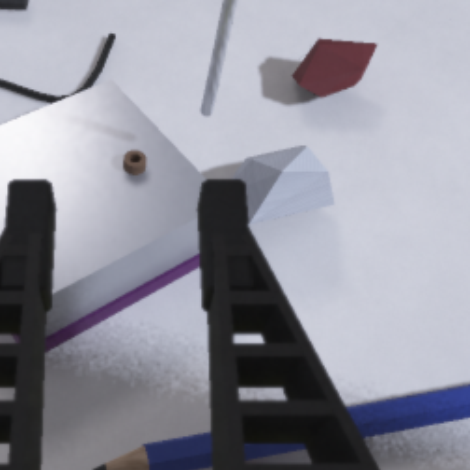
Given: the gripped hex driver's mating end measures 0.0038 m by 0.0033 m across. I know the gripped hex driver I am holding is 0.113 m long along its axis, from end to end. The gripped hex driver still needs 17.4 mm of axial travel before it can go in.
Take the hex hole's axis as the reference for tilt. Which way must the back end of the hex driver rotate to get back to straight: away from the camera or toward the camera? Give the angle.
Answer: Away from the camera, 2°
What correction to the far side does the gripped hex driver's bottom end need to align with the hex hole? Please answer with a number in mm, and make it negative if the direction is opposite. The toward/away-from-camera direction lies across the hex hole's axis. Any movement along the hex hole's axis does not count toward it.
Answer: -5.8
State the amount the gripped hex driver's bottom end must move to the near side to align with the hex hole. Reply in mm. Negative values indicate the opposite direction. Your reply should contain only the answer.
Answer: +5.8
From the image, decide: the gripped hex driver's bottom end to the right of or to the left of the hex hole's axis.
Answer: right
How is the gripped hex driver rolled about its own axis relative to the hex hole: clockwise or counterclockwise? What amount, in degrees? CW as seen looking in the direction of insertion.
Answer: Can't tell exactly from this view: probably between 18° clockwise and 31° counterclockwise. I'd look again from closer, or from another side.
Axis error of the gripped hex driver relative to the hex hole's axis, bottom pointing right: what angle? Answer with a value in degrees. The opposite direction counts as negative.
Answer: -2
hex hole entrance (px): [135, 158]
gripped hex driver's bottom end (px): [206, 112]
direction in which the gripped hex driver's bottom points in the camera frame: [-0.07, 0.62, 0.78]
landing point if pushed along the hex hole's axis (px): [200, 152]
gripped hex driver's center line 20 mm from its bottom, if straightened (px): [214, 62]
